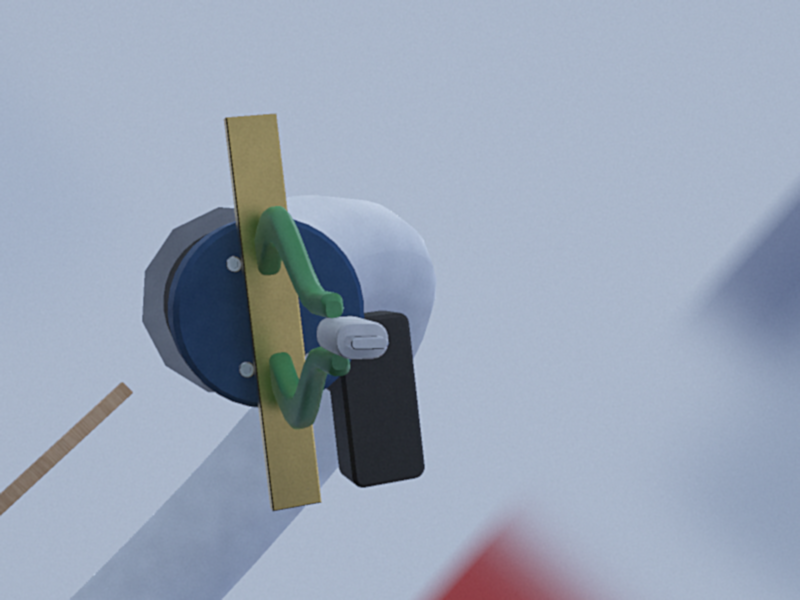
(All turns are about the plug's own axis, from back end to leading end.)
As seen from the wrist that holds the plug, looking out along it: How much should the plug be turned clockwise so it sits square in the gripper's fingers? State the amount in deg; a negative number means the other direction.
6.4
